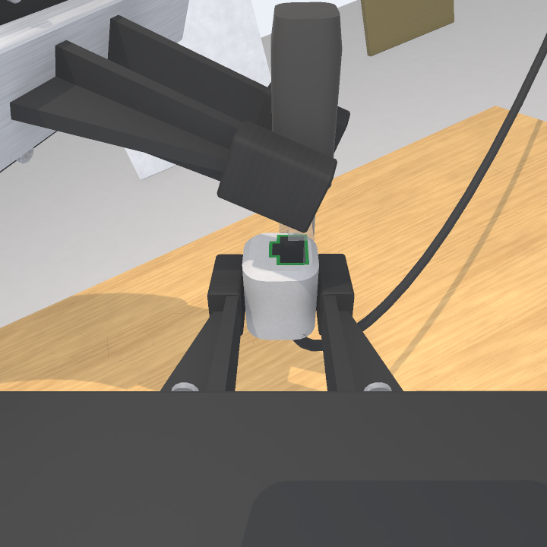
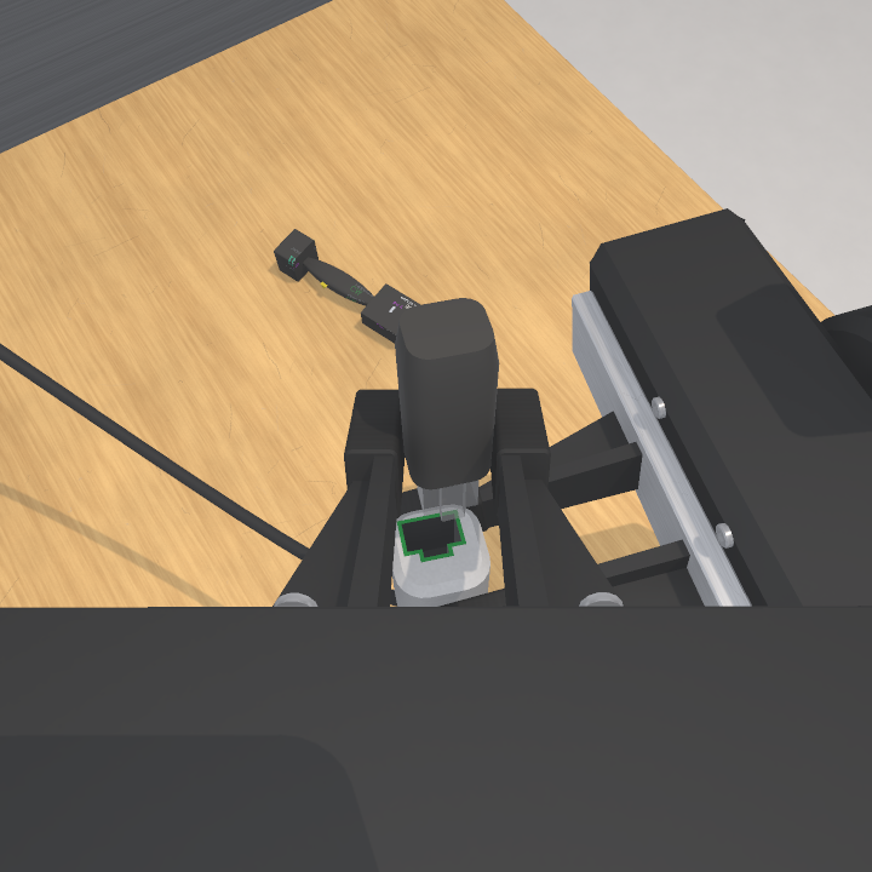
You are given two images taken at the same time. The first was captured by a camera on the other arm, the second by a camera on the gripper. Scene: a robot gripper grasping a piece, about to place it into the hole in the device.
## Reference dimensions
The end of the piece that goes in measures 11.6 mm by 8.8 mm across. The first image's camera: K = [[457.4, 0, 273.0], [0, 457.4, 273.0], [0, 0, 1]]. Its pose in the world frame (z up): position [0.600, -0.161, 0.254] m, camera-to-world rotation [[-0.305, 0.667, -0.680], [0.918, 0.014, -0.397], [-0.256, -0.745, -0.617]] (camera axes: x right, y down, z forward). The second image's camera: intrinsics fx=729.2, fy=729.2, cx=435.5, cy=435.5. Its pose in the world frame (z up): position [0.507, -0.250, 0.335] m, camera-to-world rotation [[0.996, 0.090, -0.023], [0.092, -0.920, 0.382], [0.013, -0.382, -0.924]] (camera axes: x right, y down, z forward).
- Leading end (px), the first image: [299, 227]
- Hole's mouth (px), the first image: [292, 249]
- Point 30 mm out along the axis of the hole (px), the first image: [294, 152]
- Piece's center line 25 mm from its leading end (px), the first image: [302, 138]
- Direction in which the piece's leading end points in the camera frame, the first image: [0.01, 0.75, 0.66]
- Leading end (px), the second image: [447, 498]
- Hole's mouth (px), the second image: [431, 532]
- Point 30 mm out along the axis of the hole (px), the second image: [427, 455]
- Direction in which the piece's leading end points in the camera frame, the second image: [0.02, 0.59, 0.80]
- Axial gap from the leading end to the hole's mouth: 10.4 mm
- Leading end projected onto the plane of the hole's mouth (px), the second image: [447, 522]
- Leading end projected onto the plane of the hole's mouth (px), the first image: [299, 258]

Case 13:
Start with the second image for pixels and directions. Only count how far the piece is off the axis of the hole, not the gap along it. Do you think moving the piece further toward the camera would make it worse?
No

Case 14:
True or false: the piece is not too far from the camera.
False

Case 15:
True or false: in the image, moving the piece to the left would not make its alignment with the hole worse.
True

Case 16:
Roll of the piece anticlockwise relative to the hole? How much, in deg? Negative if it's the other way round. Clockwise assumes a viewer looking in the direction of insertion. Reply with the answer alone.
1

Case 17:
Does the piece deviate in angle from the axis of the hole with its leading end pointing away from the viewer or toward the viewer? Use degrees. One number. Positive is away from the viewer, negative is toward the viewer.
0
